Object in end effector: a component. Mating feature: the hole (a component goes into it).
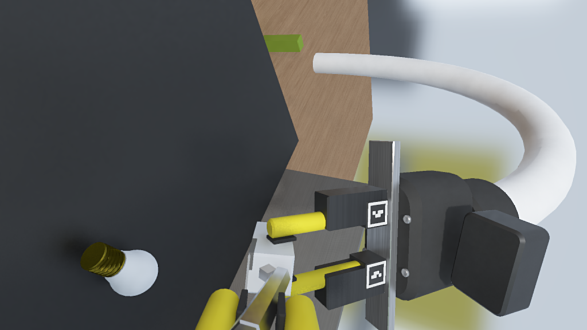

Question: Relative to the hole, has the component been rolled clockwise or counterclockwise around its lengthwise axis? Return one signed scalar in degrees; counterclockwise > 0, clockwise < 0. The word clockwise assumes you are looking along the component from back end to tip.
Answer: +23

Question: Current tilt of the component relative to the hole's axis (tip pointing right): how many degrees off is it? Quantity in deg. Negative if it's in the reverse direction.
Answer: +8

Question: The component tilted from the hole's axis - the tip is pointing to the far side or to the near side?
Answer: Far side
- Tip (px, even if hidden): (281, 276)
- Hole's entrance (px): (267, 273)
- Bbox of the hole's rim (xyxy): [258, 264, 276, 282]
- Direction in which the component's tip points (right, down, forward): [0.08, 0.15, 0.99]
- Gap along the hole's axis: 2.3 mm
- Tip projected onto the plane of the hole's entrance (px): (281, 274)
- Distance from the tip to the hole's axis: 6.4 mm
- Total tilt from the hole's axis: 14°
